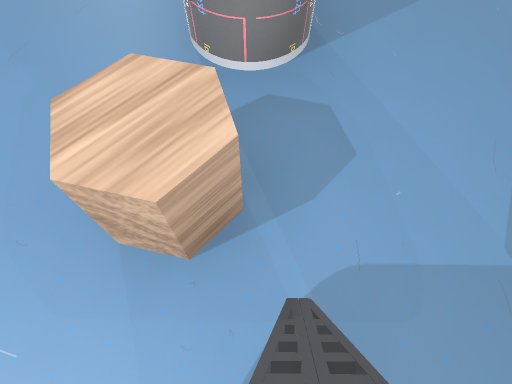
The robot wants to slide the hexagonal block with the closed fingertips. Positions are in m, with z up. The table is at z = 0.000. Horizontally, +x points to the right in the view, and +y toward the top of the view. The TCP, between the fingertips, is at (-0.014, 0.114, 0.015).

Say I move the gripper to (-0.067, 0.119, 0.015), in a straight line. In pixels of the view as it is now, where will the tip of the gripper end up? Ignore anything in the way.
(115, 284)

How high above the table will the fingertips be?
0.015 m

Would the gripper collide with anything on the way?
No.

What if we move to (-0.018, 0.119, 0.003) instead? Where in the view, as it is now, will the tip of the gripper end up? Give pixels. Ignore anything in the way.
(279, 295)
